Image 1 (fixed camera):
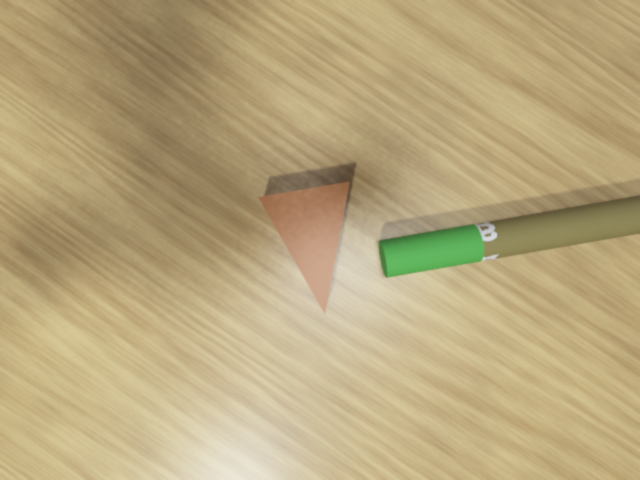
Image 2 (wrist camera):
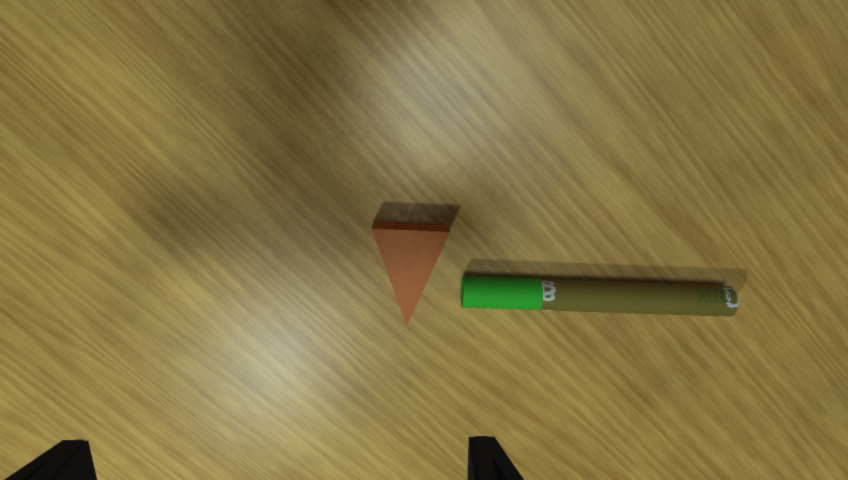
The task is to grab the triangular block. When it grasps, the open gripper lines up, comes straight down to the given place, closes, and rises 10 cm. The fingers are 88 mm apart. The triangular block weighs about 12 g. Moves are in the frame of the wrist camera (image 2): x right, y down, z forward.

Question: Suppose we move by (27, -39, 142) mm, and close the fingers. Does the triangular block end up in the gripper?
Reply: No.

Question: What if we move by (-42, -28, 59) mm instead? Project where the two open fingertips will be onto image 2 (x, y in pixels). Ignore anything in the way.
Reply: (73, 314) and (332, 313)

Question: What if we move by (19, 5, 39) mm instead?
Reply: (231, 433) and (519, 431)
